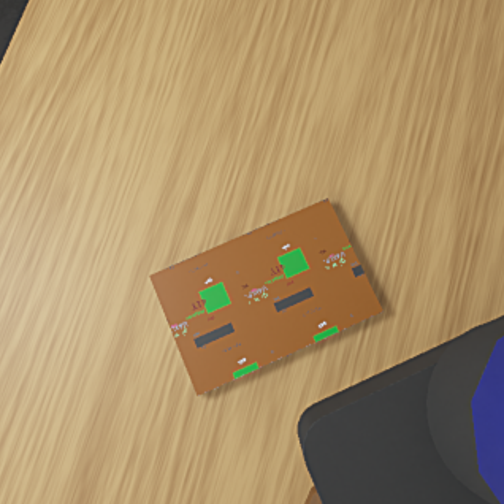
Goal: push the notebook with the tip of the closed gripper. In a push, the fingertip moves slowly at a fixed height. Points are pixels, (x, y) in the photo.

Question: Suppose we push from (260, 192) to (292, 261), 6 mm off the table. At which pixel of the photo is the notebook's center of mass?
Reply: (265, 294)

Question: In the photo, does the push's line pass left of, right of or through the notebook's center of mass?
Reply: Right of it

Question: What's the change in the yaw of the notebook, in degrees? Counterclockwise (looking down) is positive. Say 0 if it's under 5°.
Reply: -14
